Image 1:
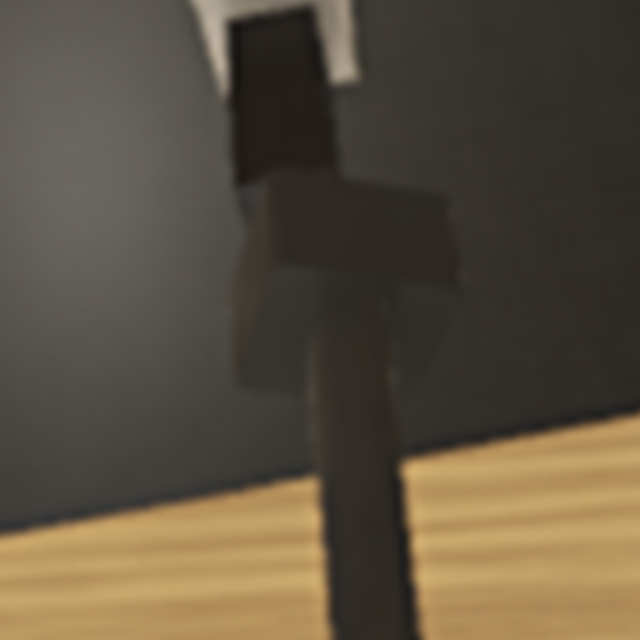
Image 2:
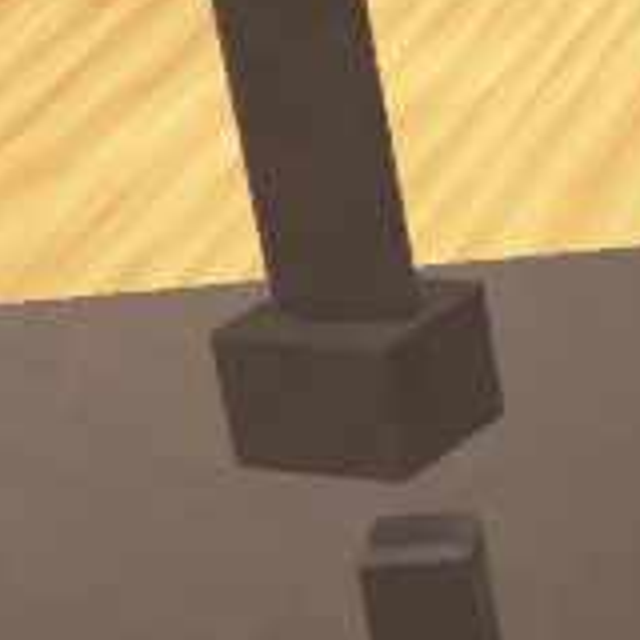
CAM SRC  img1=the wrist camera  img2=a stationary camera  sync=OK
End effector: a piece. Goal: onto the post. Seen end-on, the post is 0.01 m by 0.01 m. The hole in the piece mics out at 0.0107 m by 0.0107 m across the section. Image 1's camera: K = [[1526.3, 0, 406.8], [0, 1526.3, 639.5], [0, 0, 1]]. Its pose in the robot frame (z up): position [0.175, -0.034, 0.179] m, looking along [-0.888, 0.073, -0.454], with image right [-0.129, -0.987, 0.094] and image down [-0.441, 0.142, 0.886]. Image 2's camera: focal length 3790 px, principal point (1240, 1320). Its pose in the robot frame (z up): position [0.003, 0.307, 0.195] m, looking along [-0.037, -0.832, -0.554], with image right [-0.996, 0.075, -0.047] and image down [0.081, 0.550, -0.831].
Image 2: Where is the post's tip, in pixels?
(417, 529)
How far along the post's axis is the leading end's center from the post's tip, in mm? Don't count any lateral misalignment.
6.9 mm
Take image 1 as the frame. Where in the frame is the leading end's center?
(337, 245)
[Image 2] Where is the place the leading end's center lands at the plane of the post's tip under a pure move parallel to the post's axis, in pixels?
(385, 513)
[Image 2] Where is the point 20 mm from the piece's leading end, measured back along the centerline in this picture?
(329, 216)
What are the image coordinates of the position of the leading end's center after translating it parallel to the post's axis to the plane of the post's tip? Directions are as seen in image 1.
(332, 191)
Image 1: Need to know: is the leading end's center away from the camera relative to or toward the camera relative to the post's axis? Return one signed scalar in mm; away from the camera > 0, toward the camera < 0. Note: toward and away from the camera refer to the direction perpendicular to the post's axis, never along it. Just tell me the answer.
-3.9
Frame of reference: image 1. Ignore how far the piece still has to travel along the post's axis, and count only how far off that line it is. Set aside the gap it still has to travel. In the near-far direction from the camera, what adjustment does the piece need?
Move it farther from the camera.
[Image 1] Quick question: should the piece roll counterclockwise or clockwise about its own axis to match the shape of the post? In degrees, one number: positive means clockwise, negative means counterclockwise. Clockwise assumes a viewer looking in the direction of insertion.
-25.4
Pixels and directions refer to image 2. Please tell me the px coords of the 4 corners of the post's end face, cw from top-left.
(377, 516), (465, 510), (456, 543), (367, 549)
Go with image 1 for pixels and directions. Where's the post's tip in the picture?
(292, 222)
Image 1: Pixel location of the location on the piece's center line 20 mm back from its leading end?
(353, 412)
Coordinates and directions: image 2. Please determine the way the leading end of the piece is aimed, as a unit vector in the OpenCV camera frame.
[0.06, 0.83, 0.55]
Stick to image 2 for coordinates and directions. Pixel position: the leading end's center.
(372, 439)
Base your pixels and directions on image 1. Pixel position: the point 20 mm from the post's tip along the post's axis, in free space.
(305, 382)
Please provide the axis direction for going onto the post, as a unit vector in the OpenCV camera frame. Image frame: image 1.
[-0.09, -0.89, 0.45]
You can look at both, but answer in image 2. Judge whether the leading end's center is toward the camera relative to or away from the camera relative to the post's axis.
away
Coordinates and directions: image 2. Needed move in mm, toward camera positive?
5.2 mm
